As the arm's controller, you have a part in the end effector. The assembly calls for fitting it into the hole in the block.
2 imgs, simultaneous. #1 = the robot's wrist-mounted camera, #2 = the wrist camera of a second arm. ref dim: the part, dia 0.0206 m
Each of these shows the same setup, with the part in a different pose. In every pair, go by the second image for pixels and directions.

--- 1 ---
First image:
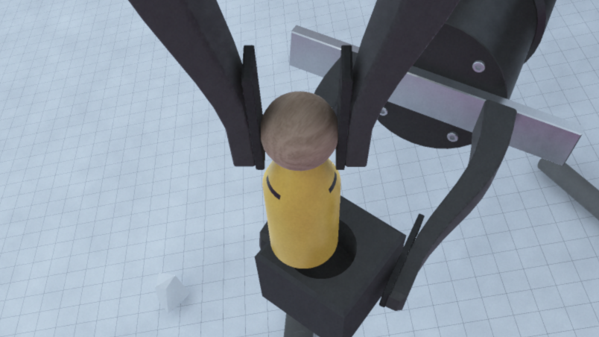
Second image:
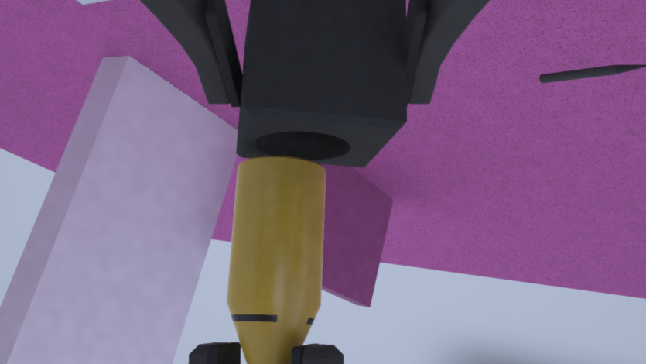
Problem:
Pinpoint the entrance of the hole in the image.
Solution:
[302, 146]
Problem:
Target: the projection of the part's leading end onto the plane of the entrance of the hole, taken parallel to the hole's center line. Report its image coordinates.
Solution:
[283, 148]
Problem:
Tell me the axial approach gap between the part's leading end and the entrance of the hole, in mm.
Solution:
4.7

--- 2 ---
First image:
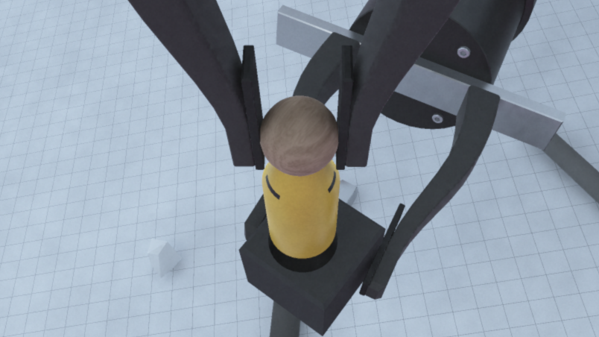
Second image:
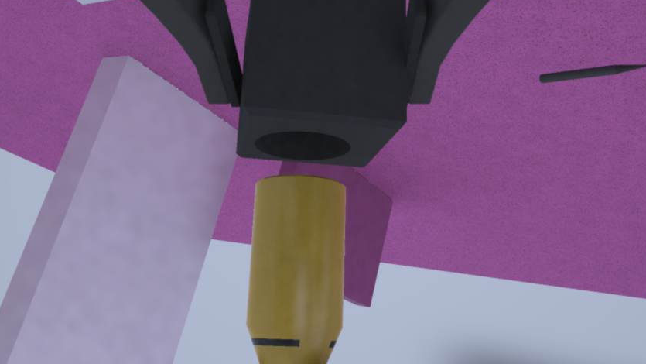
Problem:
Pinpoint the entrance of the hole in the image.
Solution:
[302, 146]
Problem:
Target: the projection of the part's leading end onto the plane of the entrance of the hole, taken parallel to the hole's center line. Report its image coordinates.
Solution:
[302, 146]
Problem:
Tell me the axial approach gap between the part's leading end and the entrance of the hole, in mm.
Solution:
9.2
